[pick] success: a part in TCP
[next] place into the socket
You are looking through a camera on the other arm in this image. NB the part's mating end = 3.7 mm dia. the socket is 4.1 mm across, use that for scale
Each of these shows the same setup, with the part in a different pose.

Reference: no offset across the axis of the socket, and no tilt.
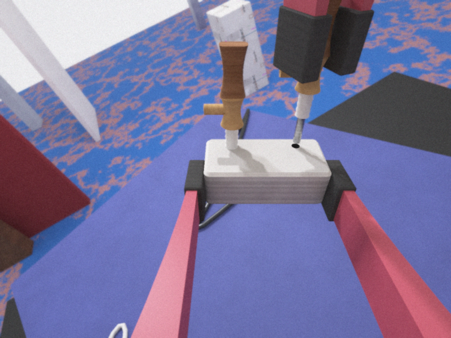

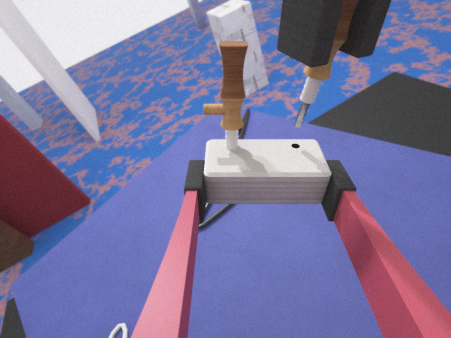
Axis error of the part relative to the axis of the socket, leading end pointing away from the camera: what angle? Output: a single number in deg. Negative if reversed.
7
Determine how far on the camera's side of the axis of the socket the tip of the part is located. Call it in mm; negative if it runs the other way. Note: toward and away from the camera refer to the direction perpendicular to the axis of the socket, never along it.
-1.1
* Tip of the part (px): [297, 125]
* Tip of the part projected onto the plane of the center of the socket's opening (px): [293, 144]

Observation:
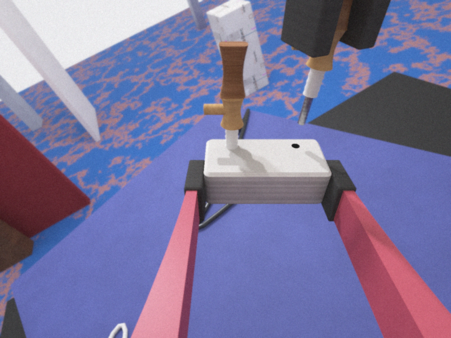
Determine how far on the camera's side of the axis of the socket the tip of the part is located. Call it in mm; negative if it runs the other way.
-1.7
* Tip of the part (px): [301, 123]
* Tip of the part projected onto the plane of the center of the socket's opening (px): [296, 144]

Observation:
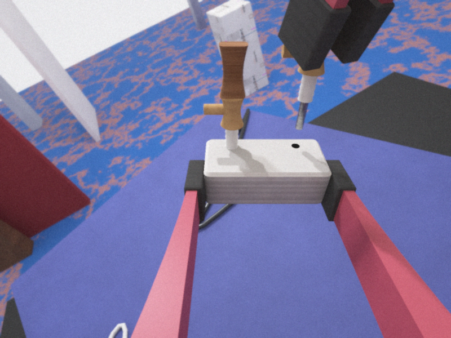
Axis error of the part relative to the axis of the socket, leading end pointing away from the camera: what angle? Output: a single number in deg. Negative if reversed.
0
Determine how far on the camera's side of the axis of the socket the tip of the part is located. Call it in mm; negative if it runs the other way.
0.0
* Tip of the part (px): [298, 127]
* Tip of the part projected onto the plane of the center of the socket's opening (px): [295, 145]

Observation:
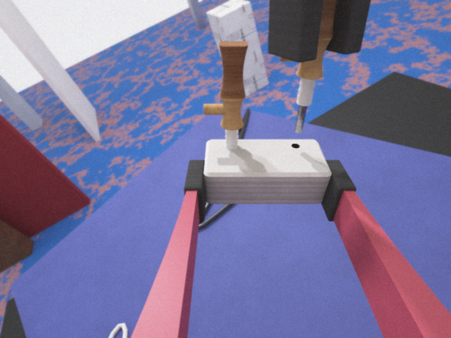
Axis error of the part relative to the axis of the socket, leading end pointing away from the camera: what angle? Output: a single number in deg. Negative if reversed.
0
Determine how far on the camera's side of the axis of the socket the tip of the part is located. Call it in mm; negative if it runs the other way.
1.4
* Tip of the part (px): [298, 131]
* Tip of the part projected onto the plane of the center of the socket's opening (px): [294, 147]

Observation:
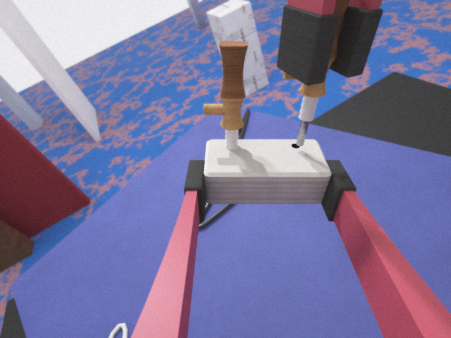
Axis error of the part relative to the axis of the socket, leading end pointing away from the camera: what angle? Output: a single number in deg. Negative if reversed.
1
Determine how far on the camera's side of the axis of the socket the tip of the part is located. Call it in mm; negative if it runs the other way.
3.1
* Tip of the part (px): [299, 144]
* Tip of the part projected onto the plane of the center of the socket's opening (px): [298, 150]

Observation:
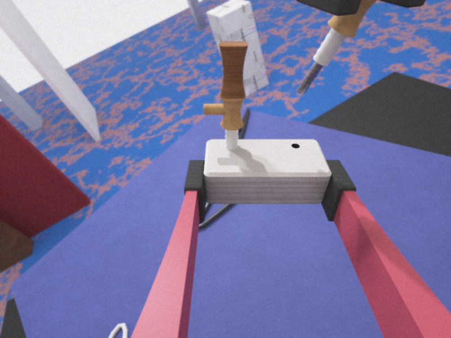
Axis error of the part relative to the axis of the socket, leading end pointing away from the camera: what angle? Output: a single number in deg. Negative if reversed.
4
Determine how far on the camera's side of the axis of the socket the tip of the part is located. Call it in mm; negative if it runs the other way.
2.5
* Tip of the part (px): [300, 91]
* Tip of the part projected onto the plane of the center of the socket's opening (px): [289, 147]

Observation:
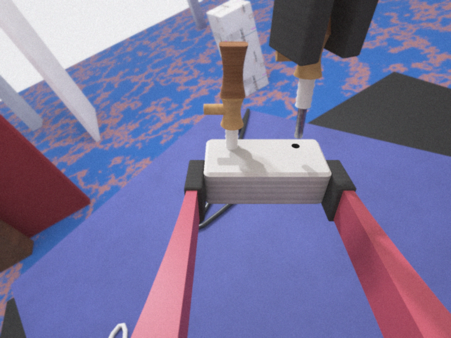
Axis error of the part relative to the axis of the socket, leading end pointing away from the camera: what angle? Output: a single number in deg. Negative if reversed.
-4
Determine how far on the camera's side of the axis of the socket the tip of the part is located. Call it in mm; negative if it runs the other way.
9.5
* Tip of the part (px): [298, 136]
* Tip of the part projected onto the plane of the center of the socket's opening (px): [293, 157]
